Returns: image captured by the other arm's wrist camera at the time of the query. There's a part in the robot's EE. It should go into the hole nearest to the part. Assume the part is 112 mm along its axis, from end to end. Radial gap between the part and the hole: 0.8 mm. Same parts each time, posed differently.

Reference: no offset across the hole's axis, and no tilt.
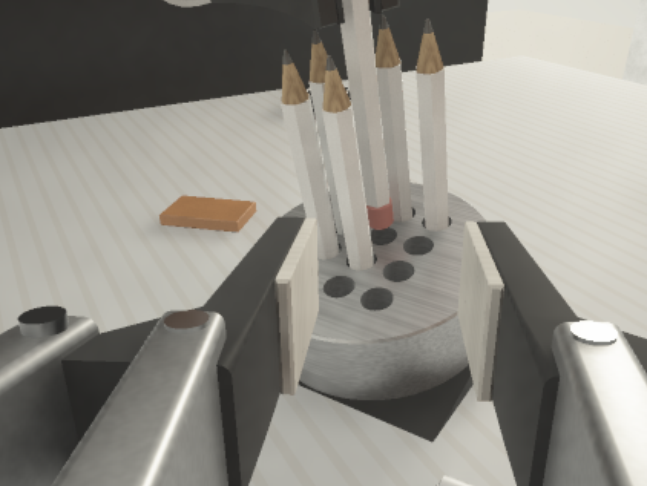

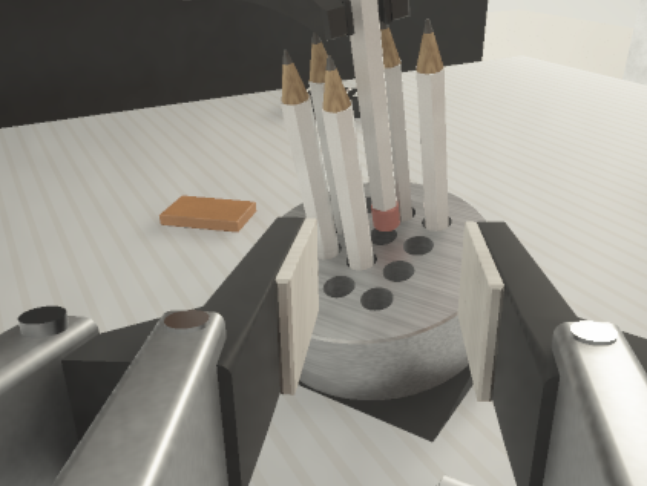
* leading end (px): (386, 224)
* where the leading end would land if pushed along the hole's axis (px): (387, 234)

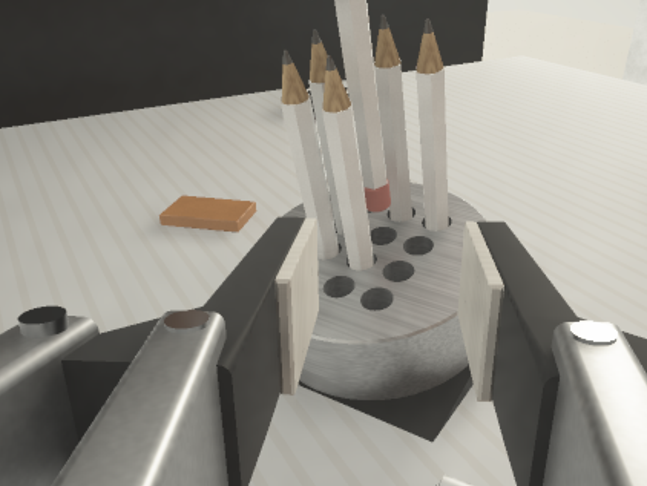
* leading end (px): (377, 205)
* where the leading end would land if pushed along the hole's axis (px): (381, 236)

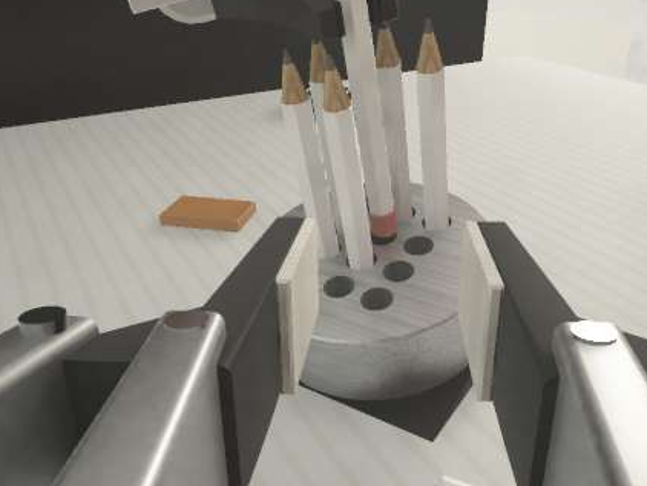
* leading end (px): (385, 230)
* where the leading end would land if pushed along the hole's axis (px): (385, 234)

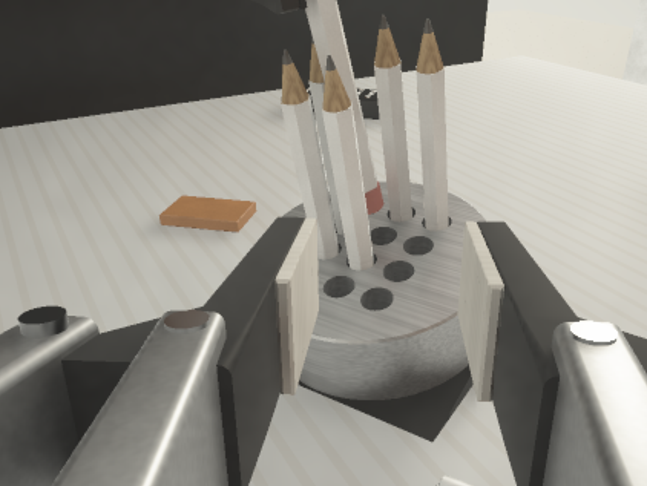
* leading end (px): (371, 207)
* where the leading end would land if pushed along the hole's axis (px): (374, 231)

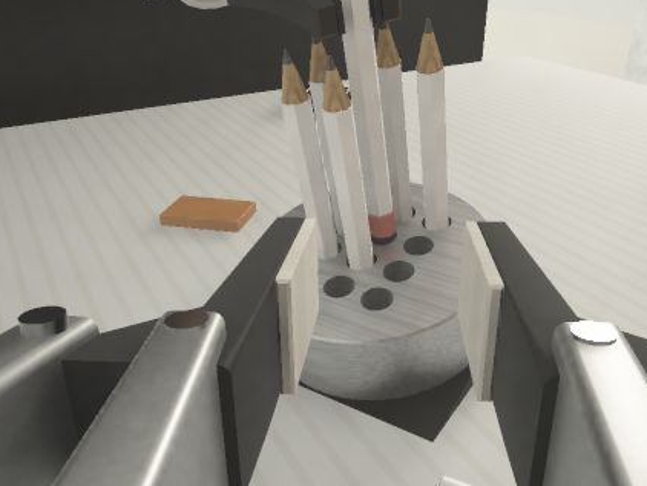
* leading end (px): (382, 231)
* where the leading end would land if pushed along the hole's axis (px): (383, 237)

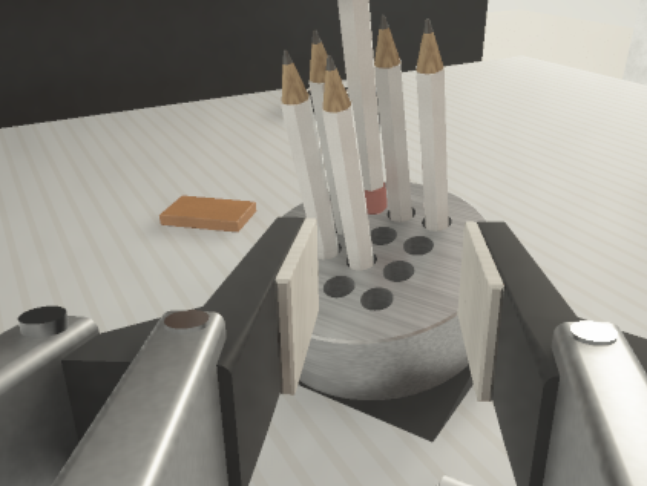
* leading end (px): (373, 208)
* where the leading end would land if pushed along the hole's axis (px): (377, 236)

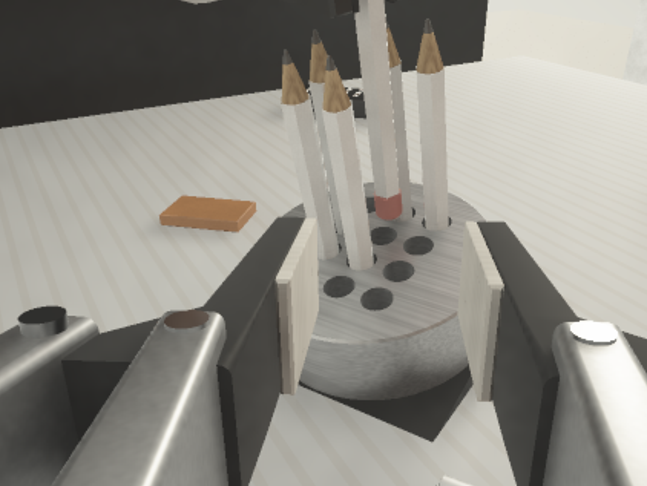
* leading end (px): (389, 213)
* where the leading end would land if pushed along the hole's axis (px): (391, 230)
